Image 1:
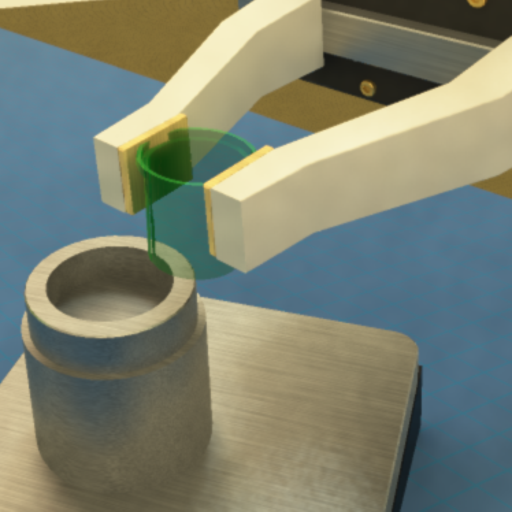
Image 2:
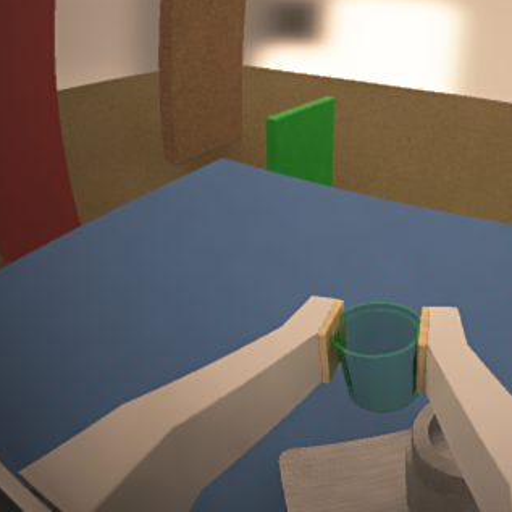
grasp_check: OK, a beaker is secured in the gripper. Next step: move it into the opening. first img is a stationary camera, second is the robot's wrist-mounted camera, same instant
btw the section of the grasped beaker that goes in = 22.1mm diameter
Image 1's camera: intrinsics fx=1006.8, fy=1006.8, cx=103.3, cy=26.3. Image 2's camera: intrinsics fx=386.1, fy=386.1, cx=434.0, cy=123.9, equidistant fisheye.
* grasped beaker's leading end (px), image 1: [195, 251]
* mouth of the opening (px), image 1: [109, 281]
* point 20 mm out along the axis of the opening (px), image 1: [102, 215]
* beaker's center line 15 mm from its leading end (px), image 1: [196, 195]
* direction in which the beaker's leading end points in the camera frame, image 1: [0.02, 0.93, 0.36]
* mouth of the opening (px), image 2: [477, 430]
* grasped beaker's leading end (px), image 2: [383, 388]
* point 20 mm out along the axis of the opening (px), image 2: [483, 392]
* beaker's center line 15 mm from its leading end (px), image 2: [379, 354]
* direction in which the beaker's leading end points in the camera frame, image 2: [0.02, 0.99, 0.12]
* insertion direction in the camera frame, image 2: [-0.03, 1.00, 0.07]
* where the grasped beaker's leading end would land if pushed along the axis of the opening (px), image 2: [385, 430]
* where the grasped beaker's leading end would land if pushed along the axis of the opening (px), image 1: [200, 328]

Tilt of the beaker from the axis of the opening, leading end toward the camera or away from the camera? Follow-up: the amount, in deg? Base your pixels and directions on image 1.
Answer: away, 1°

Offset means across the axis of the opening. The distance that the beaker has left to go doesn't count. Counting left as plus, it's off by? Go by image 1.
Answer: -21.7 mm

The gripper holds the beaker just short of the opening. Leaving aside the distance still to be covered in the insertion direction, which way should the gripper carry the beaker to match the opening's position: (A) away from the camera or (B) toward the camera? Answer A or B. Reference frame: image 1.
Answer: A

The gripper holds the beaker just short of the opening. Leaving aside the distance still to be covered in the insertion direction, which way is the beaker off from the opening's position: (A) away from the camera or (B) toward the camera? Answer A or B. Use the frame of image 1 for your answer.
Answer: B

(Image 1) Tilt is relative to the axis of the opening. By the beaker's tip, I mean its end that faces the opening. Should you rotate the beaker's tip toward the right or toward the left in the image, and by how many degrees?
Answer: Toward the right, 4°

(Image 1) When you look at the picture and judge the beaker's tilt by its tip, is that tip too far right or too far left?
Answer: The tip is too far left.

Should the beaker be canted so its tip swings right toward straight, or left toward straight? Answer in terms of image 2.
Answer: Left

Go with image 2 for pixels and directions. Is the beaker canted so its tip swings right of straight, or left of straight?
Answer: Right
